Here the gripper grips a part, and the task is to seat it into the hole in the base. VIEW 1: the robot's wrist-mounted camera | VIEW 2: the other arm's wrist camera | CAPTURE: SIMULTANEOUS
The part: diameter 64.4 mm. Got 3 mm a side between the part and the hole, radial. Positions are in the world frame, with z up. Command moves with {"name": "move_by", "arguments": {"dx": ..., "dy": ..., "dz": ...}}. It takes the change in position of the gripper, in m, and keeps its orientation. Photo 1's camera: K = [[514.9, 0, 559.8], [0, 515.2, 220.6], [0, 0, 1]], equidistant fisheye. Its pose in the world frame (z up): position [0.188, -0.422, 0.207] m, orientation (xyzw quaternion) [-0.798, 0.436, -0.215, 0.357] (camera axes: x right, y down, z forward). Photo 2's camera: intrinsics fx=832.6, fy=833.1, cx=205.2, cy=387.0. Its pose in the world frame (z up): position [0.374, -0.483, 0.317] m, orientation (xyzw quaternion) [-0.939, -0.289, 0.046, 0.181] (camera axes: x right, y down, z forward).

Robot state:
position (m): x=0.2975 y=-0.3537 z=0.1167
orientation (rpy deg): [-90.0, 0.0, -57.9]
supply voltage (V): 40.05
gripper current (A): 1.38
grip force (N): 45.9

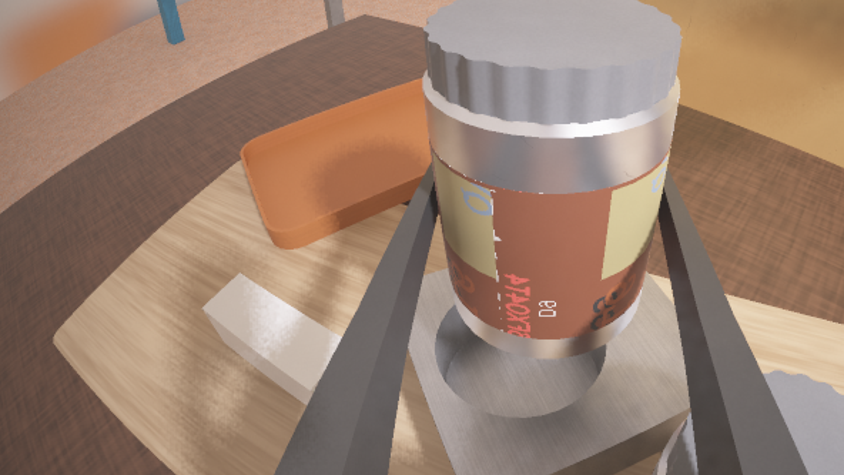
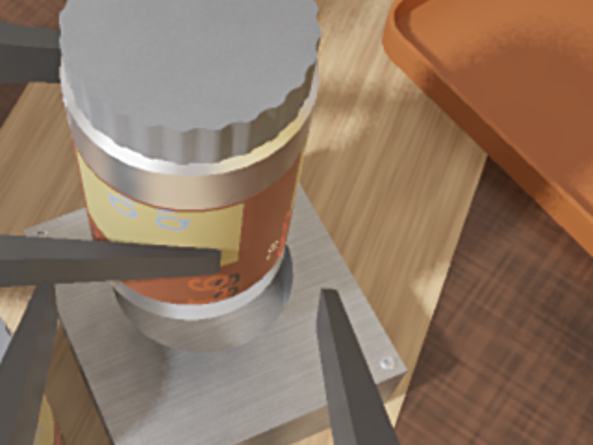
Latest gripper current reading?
1.38 A
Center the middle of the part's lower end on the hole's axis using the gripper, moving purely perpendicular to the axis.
{"name": "move_by", "arguments": {"dx": -0.0017, "dy": 0.0111, "dz": 0.0000}}
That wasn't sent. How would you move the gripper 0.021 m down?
{"name": "move_by", "arguments": {"dx": 0.0000, "dy": 0.0000, "dz": -0.0210}}
